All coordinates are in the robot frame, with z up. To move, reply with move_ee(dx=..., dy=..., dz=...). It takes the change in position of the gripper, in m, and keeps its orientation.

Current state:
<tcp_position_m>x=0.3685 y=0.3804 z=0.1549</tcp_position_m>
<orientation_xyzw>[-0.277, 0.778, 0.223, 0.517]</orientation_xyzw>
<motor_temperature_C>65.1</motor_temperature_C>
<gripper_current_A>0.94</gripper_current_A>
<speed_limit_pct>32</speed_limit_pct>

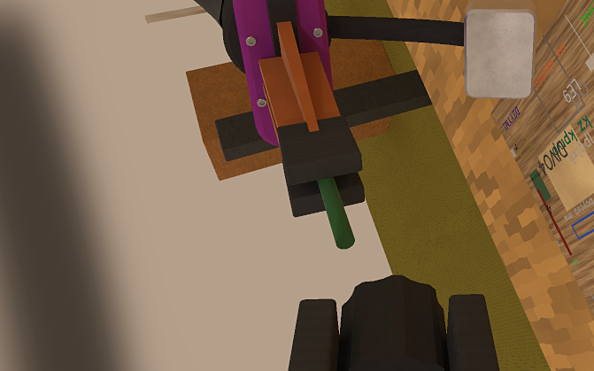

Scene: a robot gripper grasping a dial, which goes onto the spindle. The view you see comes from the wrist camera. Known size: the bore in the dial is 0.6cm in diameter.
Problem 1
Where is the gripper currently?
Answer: x=0.3685 y=0.3804 z=0.1549
